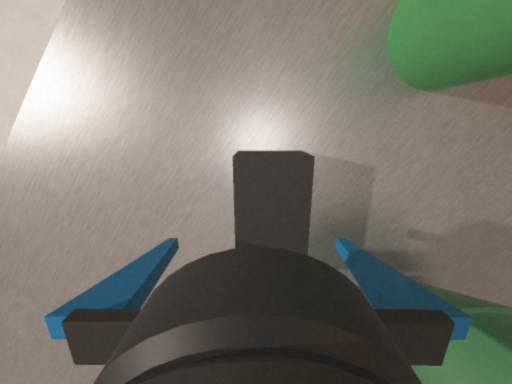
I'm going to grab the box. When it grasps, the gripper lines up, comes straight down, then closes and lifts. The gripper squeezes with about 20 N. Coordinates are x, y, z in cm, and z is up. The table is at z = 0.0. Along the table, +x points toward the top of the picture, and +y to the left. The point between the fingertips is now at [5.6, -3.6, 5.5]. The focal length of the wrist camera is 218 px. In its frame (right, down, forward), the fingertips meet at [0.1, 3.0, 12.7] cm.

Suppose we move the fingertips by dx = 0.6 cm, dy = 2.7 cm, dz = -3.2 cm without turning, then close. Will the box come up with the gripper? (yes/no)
no

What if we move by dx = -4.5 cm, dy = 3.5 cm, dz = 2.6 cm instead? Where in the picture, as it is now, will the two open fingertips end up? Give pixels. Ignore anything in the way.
[103, 343] and [278, 343]
